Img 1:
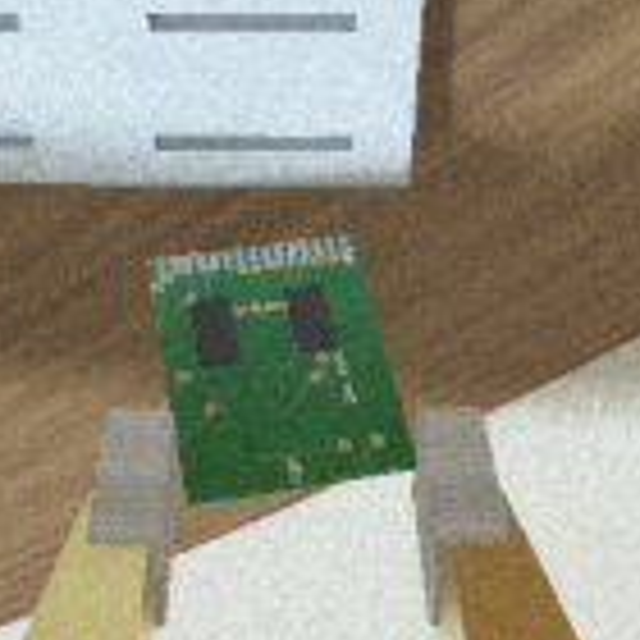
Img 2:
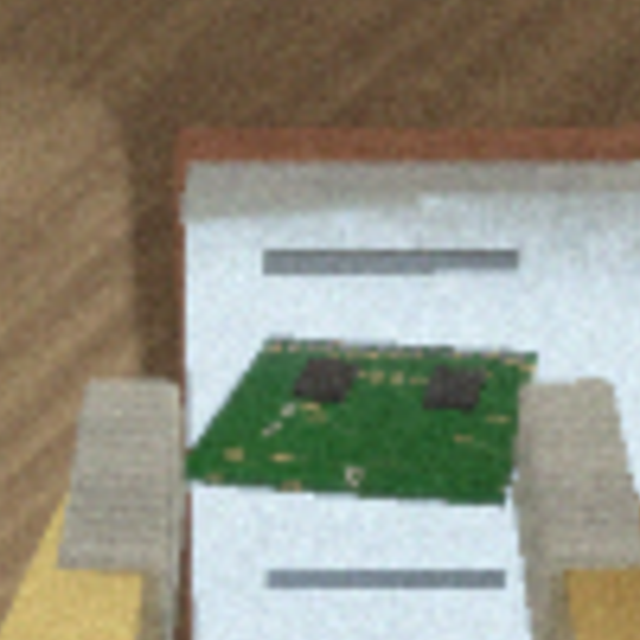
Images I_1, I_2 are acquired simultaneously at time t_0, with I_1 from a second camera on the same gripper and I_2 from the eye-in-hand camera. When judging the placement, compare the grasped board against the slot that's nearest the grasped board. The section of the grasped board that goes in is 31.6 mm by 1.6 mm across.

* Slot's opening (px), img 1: (253, 143)
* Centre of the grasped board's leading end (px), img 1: (249, 249)
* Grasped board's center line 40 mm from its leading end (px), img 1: (299, 467)
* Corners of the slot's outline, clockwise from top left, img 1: (154, 135), (352, 135), (351, 151), (155, 150)
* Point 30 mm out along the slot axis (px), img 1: (250, 265)
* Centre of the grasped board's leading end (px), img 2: (402, 350)
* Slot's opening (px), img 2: (392, 262)
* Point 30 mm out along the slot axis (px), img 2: (401, 359)
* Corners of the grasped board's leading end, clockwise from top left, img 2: (269, 335), (538, 350), (538, 363), (269, 348)
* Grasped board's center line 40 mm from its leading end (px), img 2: (344, 477)
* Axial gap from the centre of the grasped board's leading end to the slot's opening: 27 mm
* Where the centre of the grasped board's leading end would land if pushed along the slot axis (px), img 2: (394, 264)
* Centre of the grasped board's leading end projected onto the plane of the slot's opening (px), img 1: (251, 142)

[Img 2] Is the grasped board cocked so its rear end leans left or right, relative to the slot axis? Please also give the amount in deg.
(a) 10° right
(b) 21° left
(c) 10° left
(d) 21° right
c

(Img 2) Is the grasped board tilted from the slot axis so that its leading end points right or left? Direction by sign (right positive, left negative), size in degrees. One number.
10

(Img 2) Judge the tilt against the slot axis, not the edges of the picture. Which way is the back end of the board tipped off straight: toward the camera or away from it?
The back end is tipped toward the camera.

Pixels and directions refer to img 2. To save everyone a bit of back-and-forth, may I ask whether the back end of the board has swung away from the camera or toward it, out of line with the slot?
Toward
